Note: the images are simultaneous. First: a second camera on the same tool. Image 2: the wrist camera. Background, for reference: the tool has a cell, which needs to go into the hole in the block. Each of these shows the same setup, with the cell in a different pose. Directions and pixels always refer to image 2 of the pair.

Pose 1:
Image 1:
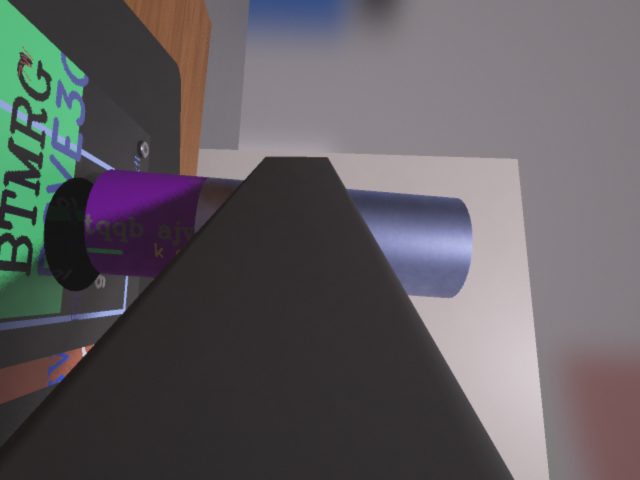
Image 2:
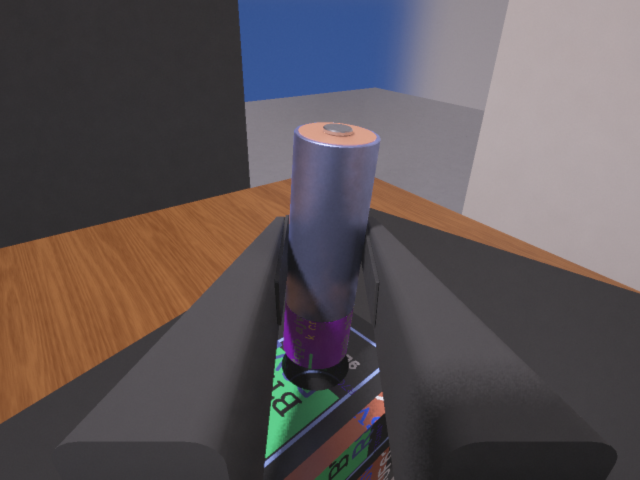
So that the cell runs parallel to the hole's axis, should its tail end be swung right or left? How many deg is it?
left, 3 degrees
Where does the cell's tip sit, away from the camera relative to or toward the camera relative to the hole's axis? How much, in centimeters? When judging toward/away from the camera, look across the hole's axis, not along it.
away, 0.40 cm
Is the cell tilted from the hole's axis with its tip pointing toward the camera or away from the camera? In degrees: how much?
0 degrees
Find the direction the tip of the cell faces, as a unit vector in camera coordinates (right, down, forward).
[-0.08, 0.86, 0.50]

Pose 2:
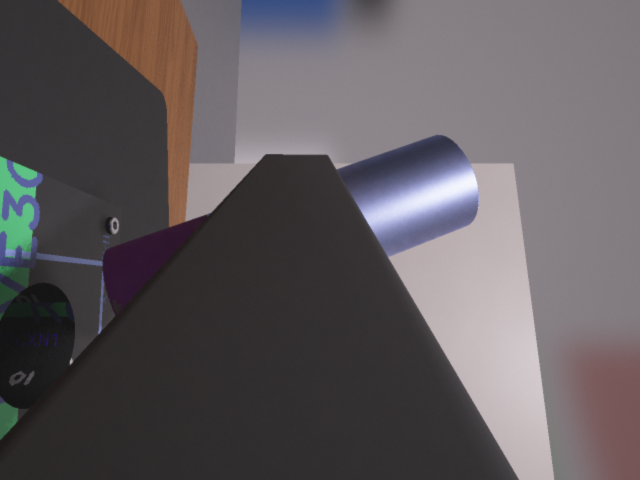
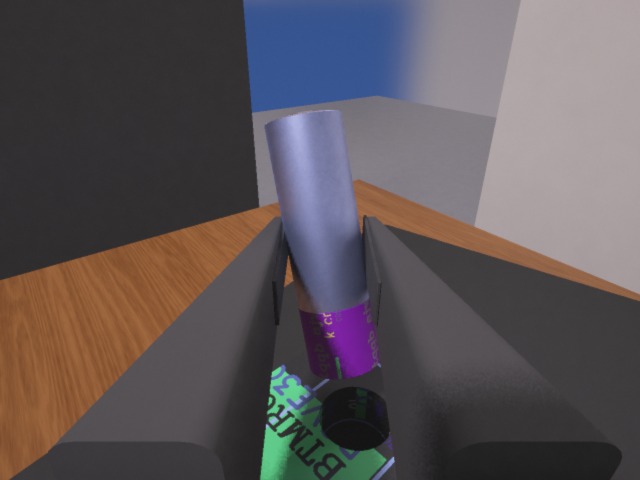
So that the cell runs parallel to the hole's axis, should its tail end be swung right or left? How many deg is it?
right, 12 degrees
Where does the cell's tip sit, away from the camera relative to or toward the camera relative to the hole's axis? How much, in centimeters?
away, 0.70 cm
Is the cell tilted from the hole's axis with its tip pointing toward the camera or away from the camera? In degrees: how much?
toward, 19 degrees
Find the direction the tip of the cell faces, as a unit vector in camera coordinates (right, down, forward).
[0.17, 0.97, 0.15]

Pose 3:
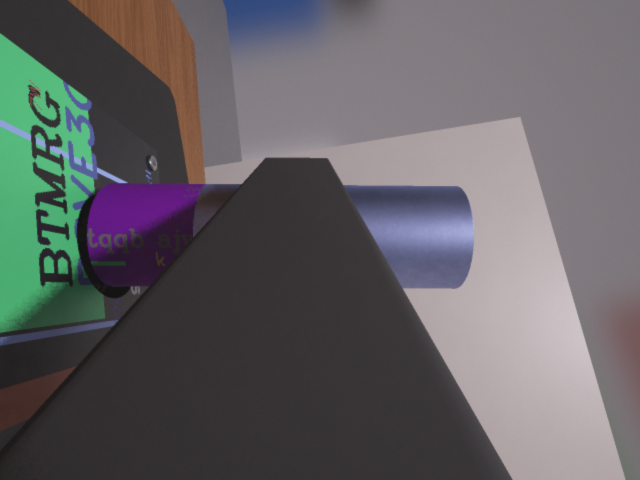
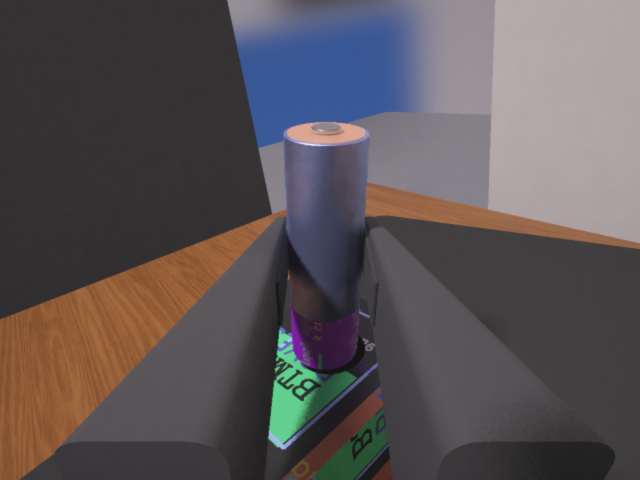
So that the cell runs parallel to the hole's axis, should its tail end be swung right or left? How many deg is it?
left, 8 degrees
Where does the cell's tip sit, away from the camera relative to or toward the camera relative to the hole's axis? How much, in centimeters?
away, 0.08 cm
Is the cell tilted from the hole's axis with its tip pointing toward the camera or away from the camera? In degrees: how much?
away, 5 degrees
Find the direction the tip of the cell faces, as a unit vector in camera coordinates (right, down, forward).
[0.00, 0.87, 0.49]

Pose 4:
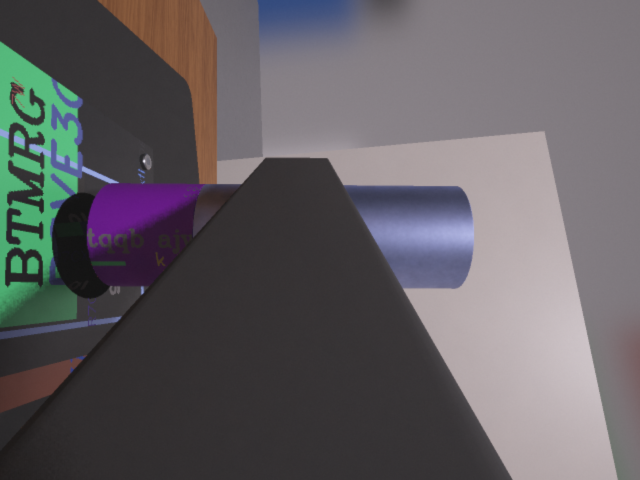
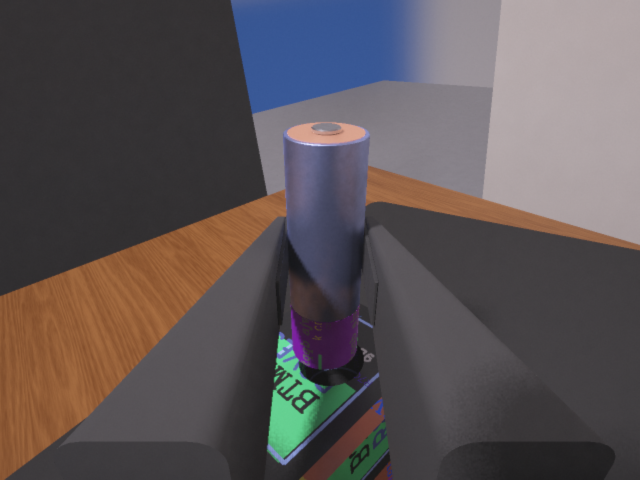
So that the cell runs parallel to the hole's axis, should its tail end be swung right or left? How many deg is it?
left, 6 degrees
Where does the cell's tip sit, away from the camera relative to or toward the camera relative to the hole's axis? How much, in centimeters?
away, 0.10 cm
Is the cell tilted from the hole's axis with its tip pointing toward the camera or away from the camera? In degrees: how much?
away, 1 degree
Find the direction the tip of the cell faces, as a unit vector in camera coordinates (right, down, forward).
[0.00, 0.87, 0.49]

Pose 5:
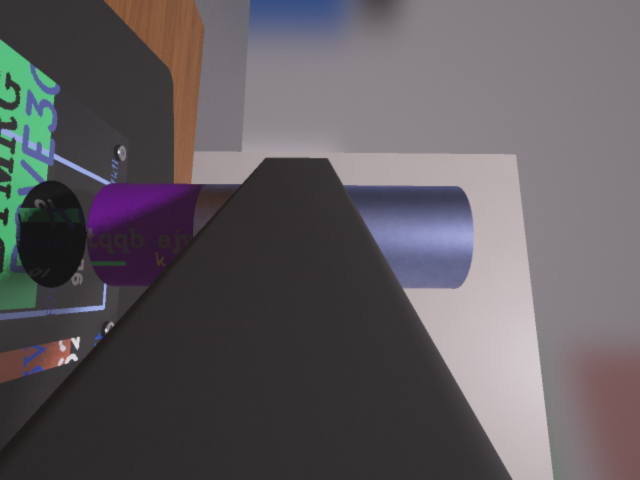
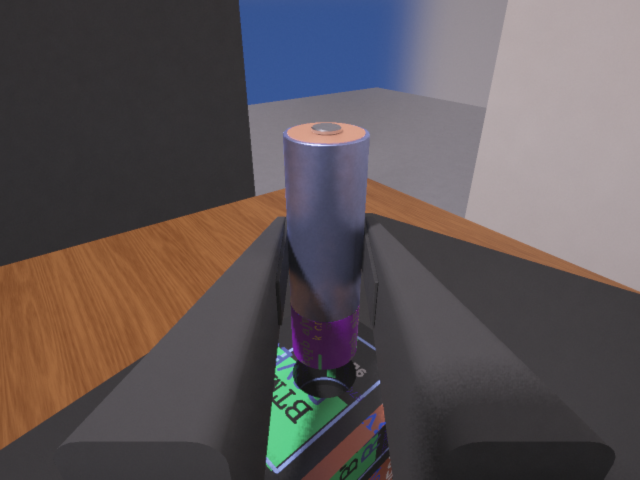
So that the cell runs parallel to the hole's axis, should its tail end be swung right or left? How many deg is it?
0 degrees
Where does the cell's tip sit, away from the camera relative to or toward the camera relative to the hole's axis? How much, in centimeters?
0.00 cm
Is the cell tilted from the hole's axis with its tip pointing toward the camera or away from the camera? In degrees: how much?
0 degrees
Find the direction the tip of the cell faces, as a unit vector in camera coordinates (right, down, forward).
[0.00, 0.87, 0.49]

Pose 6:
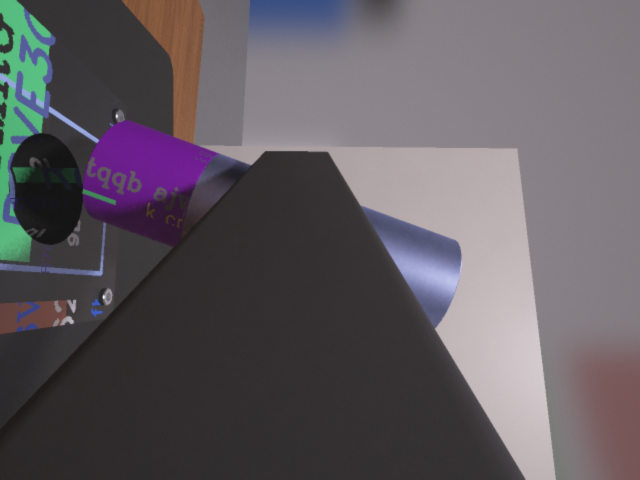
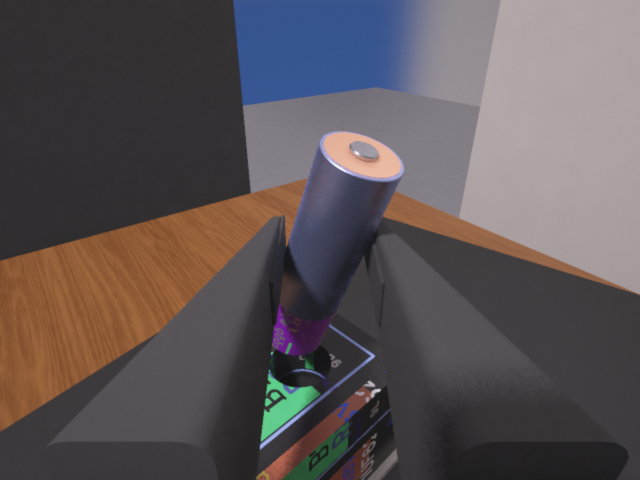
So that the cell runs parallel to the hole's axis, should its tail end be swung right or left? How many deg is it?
left, 15 degrees
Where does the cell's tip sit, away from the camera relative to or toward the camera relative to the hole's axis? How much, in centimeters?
away, 0.40 cm
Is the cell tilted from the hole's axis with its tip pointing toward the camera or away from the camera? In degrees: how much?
away, 13 degrees
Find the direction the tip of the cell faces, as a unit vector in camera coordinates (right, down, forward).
[-0.27, 0.72, 0.63]
